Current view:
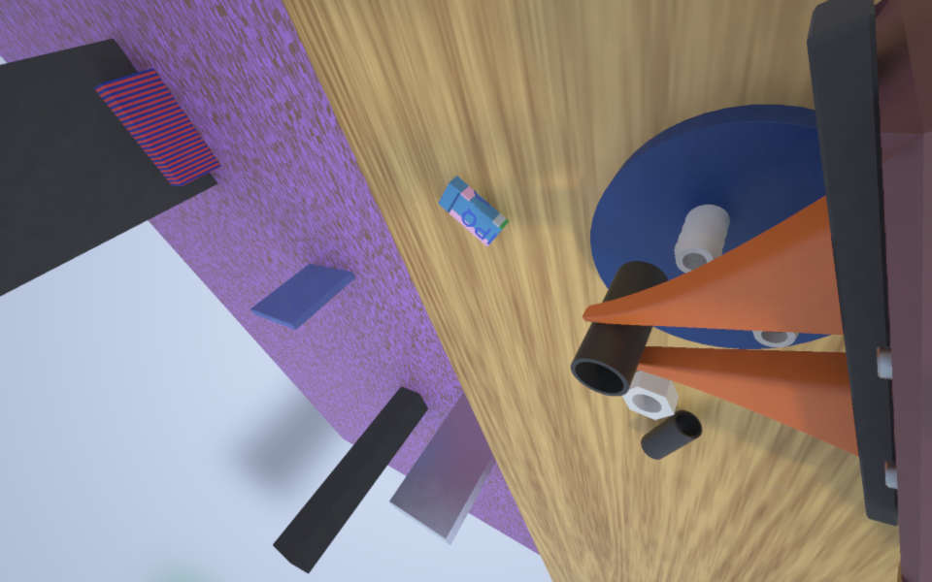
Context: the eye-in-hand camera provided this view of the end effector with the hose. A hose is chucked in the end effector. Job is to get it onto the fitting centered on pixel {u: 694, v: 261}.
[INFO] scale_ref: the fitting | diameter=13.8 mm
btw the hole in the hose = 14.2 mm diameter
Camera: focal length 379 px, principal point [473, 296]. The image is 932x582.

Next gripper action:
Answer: Tilt the hose's rear end 5° toward the camera, pivoting on its leading end. Shift the hose 13 mm right and 9 mm toward the camera. Then guide it straight on.
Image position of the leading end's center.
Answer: [641, 279]
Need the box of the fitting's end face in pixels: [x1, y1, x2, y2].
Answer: [675, 247, 713, 274]
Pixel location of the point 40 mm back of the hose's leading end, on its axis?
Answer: [601, 370]
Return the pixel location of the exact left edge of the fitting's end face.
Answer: [676, 257]
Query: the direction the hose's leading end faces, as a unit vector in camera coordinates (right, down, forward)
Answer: [0.52, -0.69, 0.51]
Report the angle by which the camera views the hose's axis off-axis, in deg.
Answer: 45°
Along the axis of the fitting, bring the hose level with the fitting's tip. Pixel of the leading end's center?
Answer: [645, 271]
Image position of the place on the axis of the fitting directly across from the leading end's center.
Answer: [691, 270]
